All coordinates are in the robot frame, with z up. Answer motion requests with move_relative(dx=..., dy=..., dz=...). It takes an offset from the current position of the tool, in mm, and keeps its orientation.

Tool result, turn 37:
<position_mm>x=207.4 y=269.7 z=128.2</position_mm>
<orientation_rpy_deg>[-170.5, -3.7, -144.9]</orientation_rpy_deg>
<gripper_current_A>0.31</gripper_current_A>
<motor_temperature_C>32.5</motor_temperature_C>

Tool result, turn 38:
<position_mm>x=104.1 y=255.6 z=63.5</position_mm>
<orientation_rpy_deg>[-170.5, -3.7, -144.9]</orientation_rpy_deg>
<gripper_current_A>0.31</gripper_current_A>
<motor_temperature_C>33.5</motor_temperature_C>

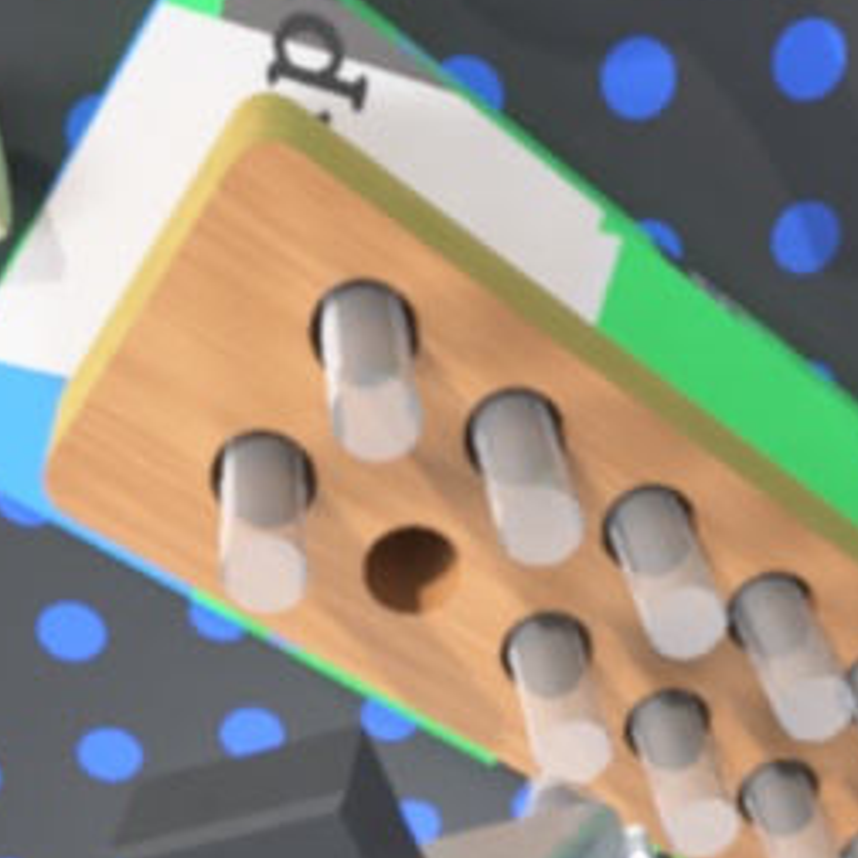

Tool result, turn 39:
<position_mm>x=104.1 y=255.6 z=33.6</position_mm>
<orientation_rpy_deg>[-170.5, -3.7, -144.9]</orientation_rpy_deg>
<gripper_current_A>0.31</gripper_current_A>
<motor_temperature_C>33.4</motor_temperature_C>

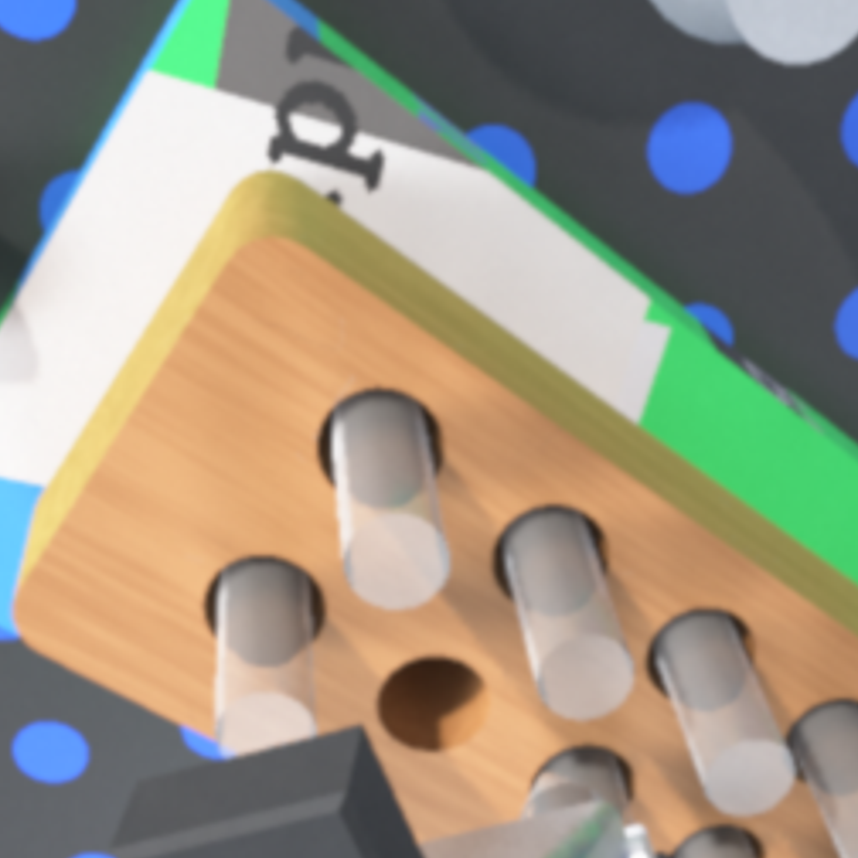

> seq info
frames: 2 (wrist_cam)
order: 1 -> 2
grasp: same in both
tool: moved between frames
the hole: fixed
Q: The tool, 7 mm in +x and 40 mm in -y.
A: move_relative(dx=7.0, dy=-40.0, dz=0.0)
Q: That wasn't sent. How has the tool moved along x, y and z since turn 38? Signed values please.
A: x=0.0 y=0.0 z=-29.9
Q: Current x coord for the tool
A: 104.1
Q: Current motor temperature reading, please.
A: 33.4 C
